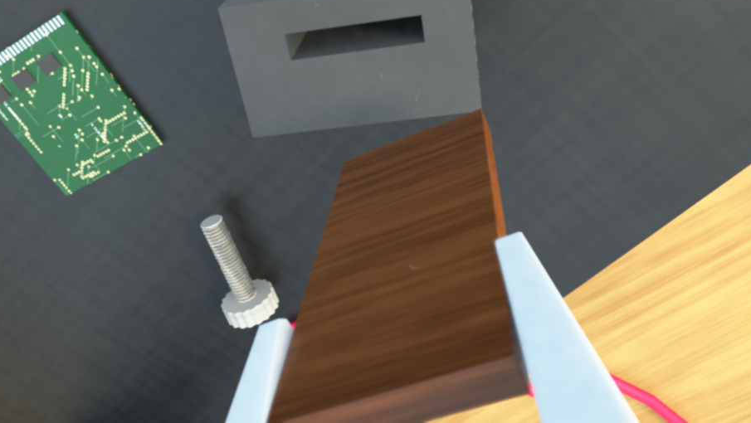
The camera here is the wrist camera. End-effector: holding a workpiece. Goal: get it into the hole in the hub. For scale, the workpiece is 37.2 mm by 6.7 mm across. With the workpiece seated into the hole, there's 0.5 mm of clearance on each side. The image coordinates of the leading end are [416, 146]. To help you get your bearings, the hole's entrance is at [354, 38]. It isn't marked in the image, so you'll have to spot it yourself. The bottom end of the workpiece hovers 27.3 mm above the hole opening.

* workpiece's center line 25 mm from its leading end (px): [412, 189]
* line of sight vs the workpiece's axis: 23 degrees
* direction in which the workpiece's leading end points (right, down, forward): [0.10, -0.44, 0.89]
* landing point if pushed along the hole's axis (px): [420, 104]
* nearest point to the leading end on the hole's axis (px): [341, 73]
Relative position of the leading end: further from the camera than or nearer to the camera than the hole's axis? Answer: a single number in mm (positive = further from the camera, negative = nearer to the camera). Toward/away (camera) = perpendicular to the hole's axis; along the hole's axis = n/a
15.1
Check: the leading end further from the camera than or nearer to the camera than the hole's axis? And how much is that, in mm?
15.1 mm further
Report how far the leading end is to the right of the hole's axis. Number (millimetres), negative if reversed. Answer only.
21.8
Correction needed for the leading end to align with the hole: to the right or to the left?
left
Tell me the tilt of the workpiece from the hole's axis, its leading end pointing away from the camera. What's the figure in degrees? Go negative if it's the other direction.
4
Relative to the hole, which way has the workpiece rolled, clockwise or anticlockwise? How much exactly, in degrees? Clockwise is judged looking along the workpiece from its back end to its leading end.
15 degrees anticlockwise
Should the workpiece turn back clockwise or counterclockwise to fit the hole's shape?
clockwise
